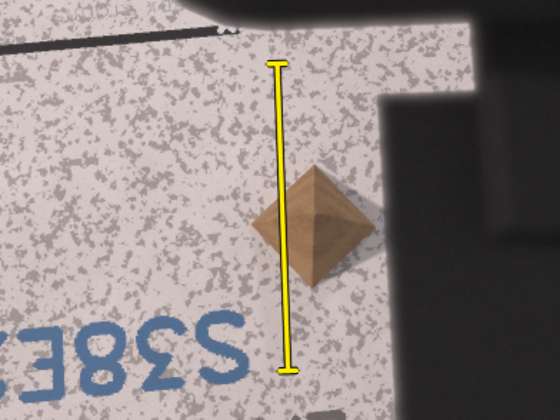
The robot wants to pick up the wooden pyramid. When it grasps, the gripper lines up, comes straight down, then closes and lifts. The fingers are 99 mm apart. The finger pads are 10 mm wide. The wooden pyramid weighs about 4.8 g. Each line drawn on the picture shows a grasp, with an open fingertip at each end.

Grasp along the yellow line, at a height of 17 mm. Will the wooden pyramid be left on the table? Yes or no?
Yes
